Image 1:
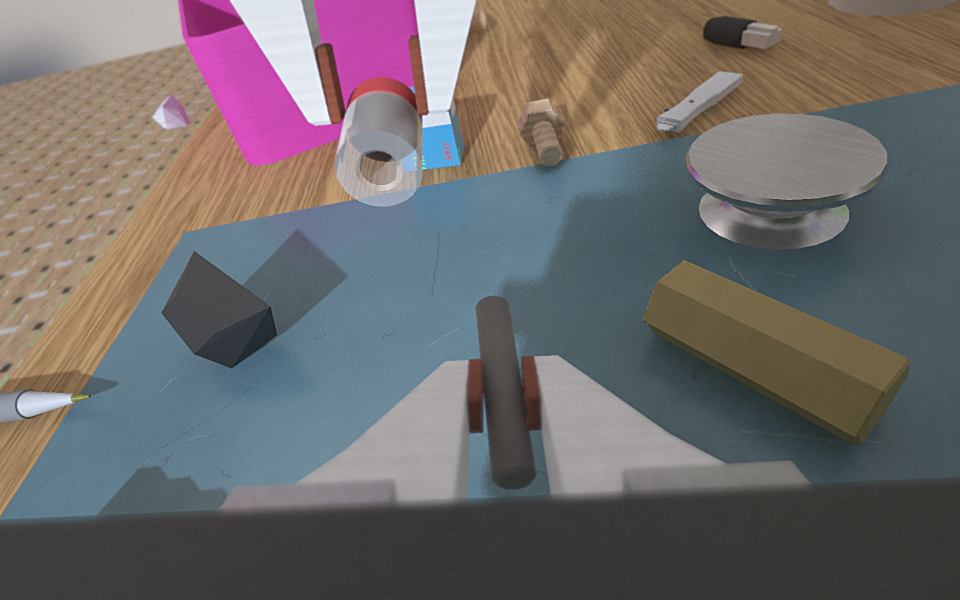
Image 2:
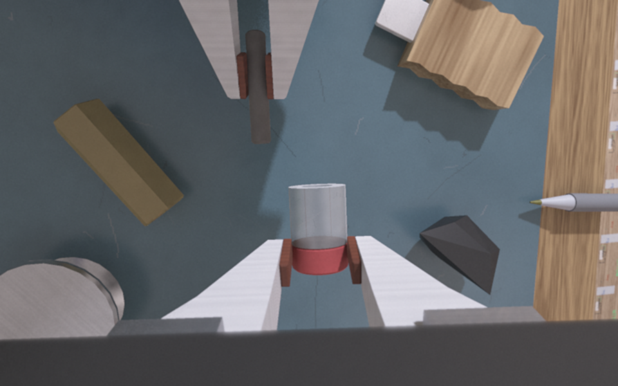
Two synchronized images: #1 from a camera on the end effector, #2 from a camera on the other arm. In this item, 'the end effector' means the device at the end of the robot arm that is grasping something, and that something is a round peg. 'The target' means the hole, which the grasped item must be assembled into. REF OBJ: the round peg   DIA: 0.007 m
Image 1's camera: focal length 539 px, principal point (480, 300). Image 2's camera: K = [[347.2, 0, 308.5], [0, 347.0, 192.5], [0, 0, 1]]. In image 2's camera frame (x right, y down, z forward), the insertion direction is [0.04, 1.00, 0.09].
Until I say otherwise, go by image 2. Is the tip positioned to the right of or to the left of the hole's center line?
Left
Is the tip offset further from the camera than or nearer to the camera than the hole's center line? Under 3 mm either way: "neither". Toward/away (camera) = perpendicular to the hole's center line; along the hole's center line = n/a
Further
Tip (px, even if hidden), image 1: (492, 305)
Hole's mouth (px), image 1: (379, 170)
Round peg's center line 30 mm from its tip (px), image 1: (508, 434)
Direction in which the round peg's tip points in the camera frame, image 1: [-0.08, -0.71, 0.70]
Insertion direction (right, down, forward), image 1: [-0.08, -0.71, 0.70]
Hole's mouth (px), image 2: (316, 185)
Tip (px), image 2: (261, 143)
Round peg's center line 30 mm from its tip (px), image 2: (256, 57)
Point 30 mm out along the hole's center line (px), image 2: (312, 79)
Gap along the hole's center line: 1.44 cm
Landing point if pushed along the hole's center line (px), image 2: (263, 183)
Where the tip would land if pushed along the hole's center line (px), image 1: (486, 259)
